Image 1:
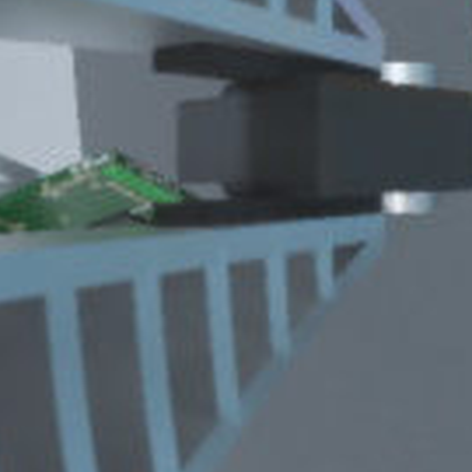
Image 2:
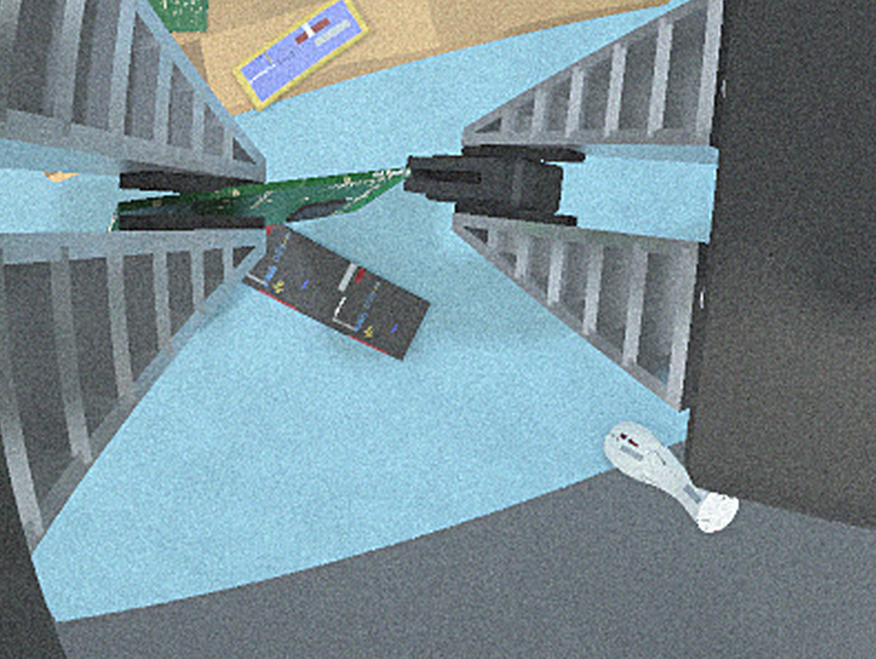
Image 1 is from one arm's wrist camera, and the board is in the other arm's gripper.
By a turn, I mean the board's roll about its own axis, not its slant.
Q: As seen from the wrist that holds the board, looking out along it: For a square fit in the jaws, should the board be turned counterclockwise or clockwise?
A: Clockwise
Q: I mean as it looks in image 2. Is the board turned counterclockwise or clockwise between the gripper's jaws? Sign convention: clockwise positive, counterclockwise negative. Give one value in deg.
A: -17
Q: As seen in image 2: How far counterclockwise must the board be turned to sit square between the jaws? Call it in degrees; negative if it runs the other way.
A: -17
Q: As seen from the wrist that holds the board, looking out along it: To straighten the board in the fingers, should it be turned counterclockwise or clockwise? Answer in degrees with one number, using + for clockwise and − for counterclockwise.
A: 17
